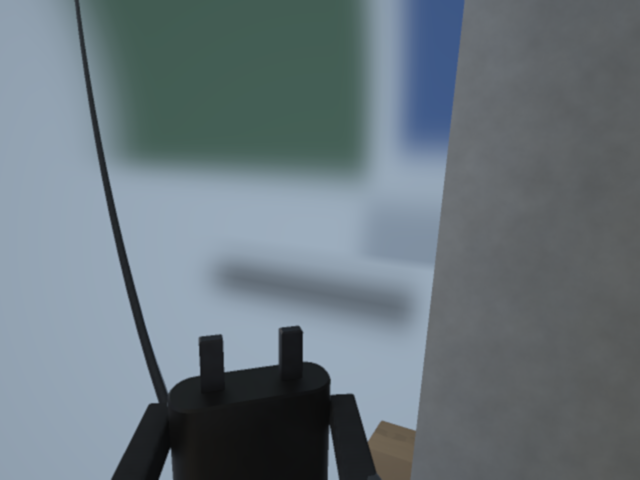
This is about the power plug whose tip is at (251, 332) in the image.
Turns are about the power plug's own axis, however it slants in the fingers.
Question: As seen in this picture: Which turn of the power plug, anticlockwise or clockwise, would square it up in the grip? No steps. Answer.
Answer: Clockwise
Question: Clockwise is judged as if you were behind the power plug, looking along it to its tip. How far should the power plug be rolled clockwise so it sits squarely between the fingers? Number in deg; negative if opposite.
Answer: -12
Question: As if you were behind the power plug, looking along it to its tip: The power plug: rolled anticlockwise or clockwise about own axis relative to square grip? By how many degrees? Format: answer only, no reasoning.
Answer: Clockwise, 12°
